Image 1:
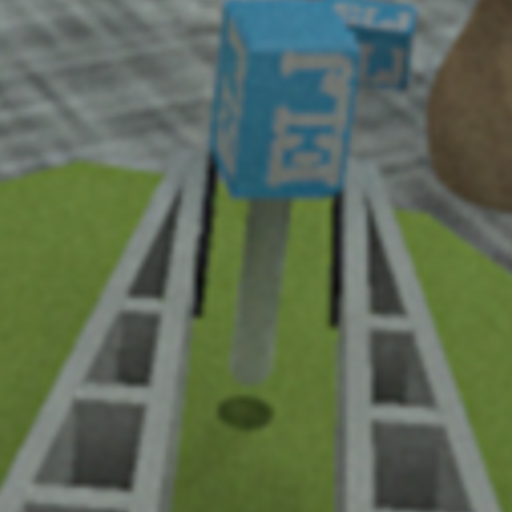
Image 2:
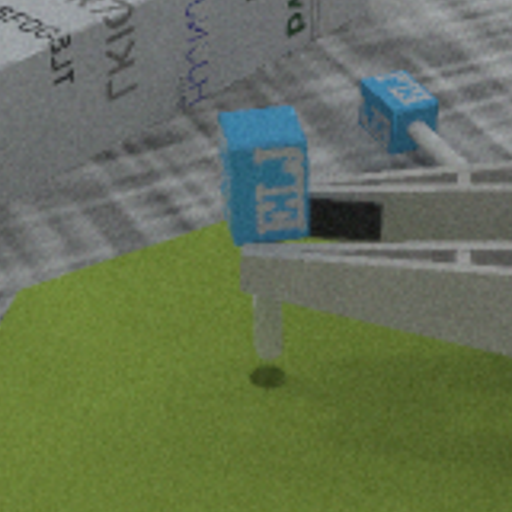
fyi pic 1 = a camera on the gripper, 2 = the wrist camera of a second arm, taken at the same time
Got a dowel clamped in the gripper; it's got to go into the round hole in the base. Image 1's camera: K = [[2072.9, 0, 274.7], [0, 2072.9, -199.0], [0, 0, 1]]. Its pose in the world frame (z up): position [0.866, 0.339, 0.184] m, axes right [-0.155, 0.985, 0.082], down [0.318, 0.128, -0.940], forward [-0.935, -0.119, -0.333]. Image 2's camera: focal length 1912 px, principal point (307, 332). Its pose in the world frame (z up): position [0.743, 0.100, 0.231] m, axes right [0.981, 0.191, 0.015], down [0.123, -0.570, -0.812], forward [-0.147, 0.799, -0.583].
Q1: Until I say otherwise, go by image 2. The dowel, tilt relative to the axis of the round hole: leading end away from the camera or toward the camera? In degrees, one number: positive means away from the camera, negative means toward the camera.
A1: -2
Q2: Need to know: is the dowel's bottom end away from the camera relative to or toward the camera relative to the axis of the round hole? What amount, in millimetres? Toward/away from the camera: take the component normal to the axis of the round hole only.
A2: 0.0 mm
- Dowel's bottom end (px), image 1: (248, 381)
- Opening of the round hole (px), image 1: (245, 412)
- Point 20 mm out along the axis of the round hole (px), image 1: (261, 233)
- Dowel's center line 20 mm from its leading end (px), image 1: (270, 197)
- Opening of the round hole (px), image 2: (268, 377)
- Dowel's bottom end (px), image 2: (269, 357)
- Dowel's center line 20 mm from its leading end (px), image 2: (265, 240)
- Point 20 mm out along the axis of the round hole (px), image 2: (269, 263)
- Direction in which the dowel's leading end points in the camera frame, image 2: [0.01, 0.83, 0.56]
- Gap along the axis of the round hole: 3.6 mm
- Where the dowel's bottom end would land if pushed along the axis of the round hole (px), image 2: (269, 377)
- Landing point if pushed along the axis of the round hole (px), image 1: (245, 413)
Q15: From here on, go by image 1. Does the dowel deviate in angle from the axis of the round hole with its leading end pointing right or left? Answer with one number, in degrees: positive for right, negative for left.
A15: -1
